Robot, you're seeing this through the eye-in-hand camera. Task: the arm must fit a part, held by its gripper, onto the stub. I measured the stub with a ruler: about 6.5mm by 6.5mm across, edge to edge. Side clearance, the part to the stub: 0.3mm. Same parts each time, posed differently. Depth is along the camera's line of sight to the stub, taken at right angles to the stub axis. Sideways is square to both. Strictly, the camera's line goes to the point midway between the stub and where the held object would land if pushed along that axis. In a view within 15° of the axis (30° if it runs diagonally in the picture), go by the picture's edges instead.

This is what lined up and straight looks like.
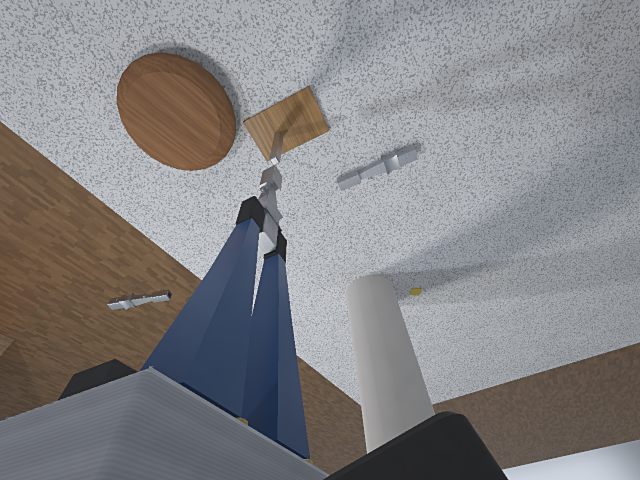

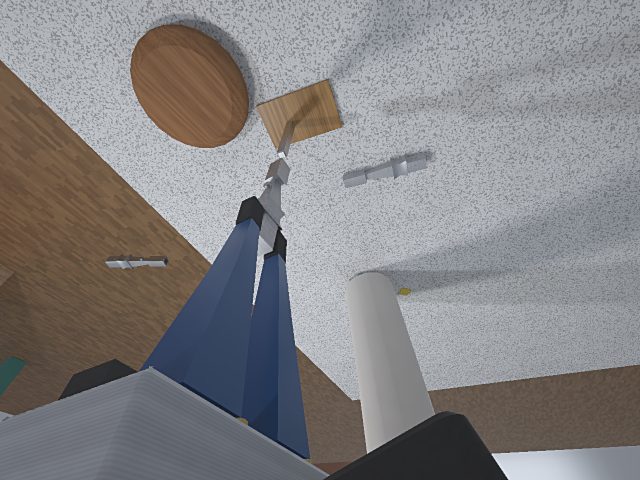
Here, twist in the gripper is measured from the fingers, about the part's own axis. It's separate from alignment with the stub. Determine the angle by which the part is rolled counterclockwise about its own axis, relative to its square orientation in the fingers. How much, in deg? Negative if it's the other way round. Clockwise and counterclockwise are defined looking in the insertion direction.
5
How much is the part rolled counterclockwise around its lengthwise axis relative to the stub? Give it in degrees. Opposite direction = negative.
11
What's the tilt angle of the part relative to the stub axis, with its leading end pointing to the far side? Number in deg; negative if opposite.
0
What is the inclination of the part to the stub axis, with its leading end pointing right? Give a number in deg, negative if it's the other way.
0
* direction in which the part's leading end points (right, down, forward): [0.04, -0.68, 0.73]

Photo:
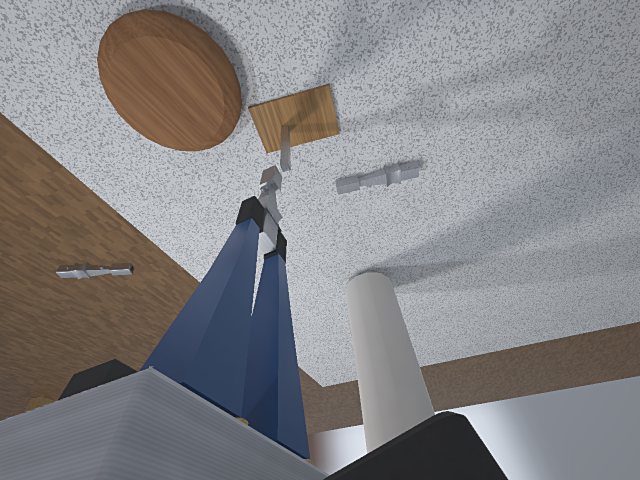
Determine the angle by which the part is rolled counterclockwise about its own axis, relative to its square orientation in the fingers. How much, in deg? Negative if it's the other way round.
-2
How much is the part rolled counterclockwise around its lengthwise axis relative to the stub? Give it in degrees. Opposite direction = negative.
9
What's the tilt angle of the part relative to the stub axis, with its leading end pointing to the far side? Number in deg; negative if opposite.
9
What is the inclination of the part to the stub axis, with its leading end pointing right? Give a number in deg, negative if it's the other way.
3
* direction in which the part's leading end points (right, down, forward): [-0.06, -0.61, 0.79]

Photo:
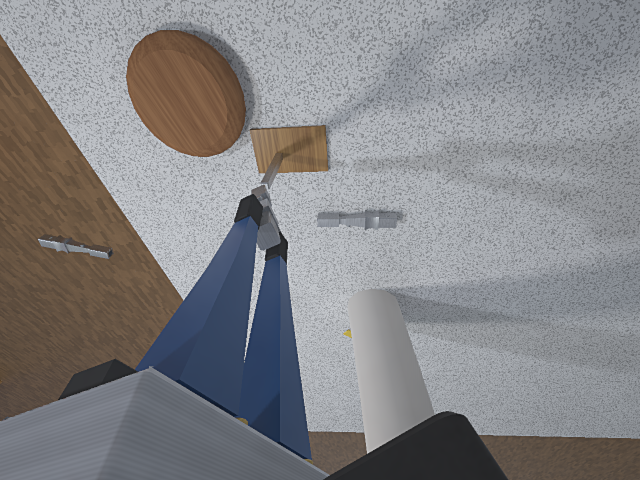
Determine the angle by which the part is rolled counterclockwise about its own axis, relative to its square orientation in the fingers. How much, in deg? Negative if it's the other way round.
-8
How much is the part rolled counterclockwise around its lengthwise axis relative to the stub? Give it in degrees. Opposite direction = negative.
15
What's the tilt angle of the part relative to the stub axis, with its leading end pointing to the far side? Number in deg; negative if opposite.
20
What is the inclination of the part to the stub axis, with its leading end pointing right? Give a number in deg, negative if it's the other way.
-8
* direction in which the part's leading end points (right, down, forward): [-0.21, -0.41, 0.89]

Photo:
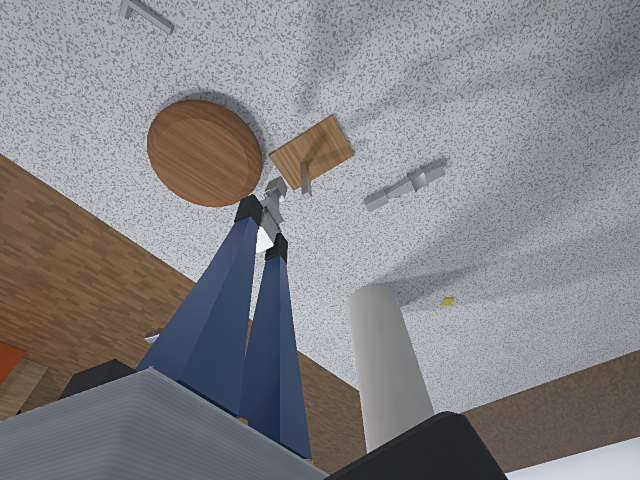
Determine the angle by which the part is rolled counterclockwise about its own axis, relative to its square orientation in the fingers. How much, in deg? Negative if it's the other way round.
0
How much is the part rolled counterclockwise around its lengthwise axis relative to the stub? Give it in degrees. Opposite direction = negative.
-5
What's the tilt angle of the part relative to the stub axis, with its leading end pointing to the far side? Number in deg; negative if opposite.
7
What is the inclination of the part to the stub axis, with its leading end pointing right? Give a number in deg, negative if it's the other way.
5
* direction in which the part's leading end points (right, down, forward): [0.00, -0.50, 0.87]

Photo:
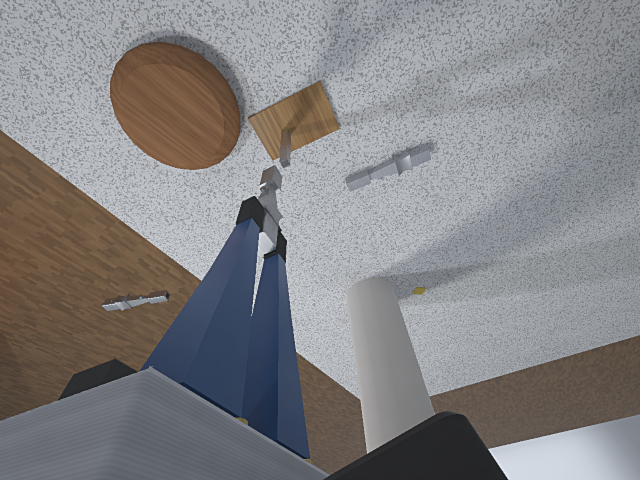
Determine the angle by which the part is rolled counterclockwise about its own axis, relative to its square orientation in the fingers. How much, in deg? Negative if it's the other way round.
0
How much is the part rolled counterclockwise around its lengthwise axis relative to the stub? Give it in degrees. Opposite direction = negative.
1
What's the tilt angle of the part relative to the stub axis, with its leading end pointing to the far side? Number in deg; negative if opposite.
2
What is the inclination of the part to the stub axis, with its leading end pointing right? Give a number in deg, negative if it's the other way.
1
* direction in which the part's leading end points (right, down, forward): [-0.06, -0.61, 0.79]

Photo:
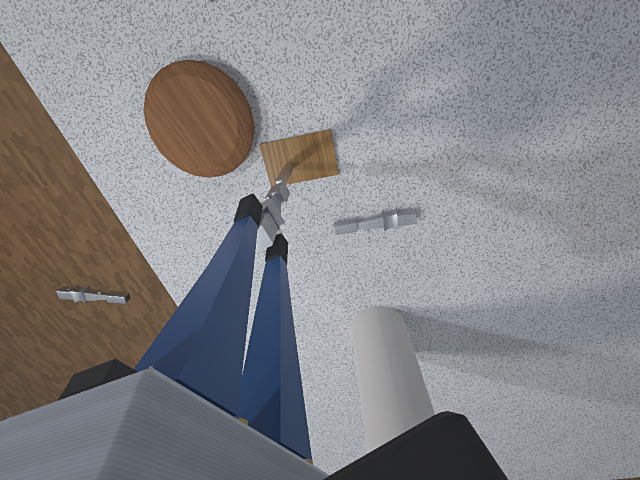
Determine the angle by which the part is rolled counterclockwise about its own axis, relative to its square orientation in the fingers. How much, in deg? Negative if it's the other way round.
0
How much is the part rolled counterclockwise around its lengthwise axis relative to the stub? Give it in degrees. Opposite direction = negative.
14
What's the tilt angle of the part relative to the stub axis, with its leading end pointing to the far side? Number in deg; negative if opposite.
1
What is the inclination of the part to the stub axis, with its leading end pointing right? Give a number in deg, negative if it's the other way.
-1
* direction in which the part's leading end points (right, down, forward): [0.02, -0.45, 0.89]

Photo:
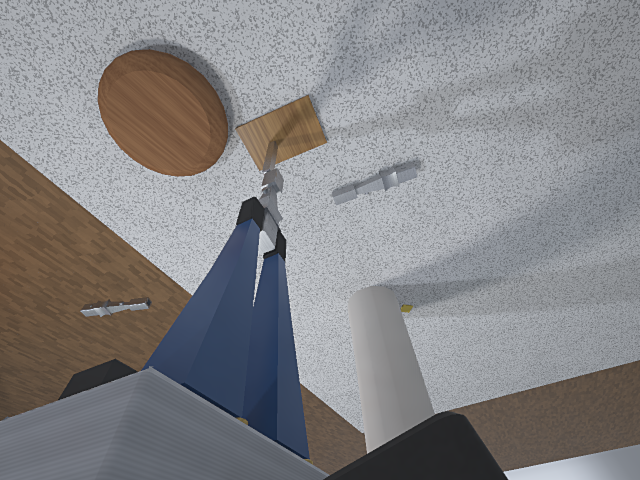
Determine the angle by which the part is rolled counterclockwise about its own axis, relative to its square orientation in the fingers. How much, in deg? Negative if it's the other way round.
-3
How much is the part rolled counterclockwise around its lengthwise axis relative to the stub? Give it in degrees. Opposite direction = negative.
0
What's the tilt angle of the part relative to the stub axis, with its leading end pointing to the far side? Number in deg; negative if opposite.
2
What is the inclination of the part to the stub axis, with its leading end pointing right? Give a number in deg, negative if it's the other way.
2
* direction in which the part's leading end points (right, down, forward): [-0.04, -0.58, 0.81]
